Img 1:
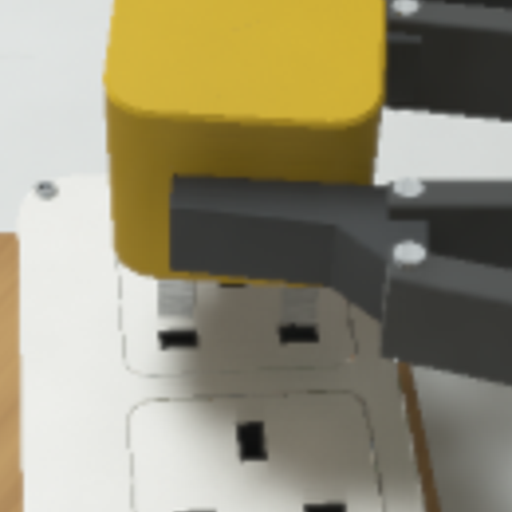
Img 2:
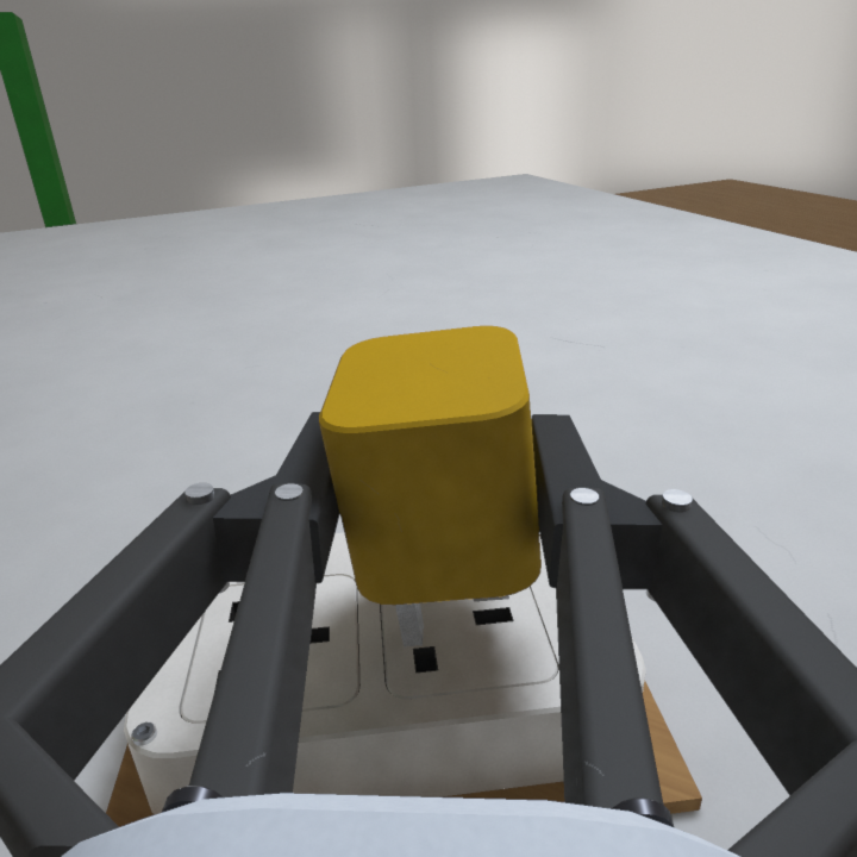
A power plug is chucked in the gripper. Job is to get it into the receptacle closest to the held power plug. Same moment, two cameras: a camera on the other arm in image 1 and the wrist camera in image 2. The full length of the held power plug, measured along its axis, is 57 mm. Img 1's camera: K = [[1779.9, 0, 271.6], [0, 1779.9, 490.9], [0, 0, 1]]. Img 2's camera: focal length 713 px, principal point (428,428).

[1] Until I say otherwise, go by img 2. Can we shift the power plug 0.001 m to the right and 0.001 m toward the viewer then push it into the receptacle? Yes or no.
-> No. That move goes the wrong way. Tilt the power plug's back end 5° to the right, pivoting on its tip. Twist it 8° anticlockwise, as seen from its back end. Shift the power plug 0.001 m to the right and 0.001 m away from the viewer. Then guide it straight in.
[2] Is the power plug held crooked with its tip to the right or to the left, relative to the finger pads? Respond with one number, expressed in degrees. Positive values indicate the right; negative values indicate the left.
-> 7
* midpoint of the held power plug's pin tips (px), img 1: (240,273)
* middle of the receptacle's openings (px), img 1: (233,299)
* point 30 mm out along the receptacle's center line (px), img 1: (237,175)
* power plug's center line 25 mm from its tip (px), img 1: (242,177)
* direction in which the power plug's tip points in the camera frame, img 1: [-0.04, 0.56, 0.83]
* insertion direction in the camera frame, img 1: [-0.03, 0.63, 0.78]
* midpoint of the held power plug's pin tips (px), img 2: (458,598)
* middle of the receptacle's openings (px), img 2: (461,619)
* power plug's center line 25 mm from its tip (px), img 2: (444,507)
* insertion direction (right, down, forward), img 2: [0.04, 0.88, 0.46]
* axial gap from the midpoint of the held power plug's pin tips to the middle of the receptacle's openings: 0.007 m
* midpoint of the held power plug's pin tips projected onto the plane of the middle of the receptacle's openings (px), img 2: (458,622)
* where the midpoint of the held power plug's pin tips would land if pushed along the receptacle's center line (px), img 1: (239,301)
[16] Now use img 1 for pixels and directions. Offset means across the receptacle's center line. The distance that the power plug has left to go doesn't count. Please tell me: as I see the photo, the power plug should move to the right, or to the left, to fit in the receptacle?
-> To the left
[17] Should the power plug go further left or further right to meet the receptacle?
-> left
